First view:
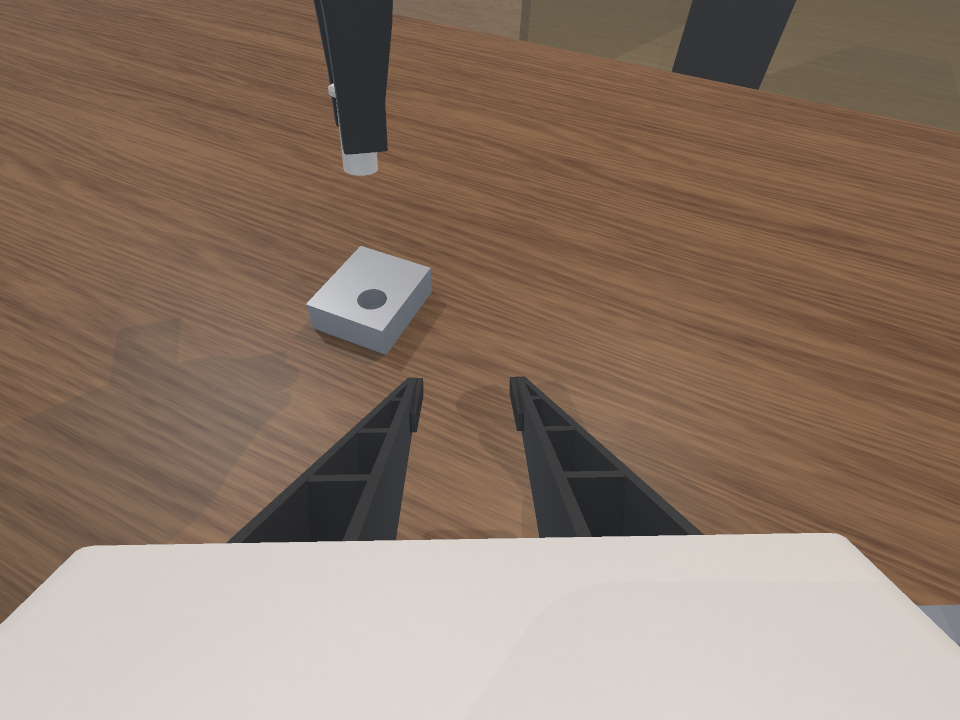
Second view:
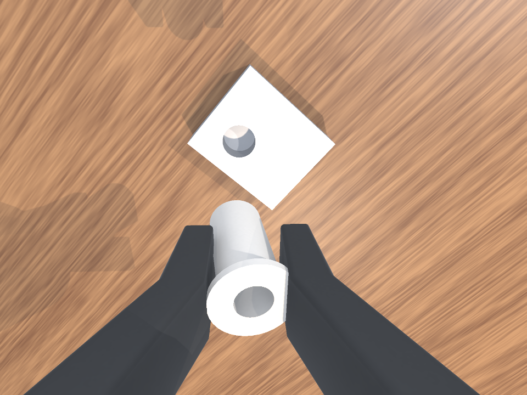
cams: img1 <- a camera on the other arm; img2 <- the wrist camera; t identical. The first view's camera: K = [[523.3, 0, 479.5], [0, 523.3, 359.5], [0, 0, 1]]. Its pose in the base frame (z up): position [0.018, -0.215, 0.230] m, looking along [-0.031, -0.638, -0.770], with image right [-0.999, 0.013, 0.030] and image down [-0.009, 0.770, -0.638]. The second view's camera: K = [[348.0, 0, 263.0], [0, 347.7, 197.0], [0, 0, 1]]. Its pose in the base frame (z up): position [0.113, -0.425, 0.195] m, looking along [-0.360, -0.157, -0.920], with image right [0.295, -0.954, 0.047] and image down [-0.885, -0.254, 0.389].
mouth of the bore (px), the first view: (372, 299)
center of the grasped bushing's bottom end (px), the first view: (360, 168)
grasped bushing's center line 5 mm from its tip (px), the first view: (359, 157)
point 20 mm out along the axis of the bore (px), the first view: (367, 272)
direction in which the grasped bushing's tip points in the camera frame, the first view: [-0.06, 0.75, 0.65]
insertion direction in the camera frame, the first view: [-0.03, 0.64, 0.77]
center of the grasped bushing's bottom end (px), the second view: (235, 222)
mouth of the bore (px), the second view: (239, 141)
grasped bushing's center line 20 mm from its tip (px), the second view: (244, 263)
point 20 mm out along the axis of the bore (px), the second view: (238, 152)
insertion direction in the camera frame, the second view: [-0.05, -0.39, 0.92]
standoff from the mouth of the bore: 80.3 mm
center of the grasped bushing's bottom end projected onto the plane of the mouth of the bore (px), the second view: (239, 151)
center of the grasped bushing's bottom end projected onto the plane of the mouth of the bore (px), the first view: (381, 297)
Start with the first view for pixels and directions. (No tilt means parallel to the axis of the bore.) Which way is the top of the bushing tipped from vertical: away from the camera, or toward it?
away
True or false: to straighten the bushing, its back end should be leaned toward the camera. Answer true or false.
true
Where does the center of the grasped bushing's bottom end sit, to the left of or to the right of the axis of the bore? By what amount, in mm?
5.3 mm right
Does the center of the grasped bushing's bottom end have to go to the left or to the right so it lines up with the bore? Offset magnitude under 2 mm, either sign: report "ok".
left
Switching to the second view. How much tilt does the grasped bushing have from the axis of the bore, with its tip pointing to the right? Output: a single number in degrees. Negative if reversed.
-8
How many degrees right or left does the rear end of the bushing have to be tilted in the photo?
8° left.
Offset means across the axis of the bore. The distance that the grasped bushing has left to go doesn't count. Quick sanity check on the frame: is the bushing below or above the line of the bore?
Below
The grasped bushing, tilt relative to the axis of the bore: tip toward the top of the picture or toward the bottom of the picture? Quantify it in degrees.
5° up
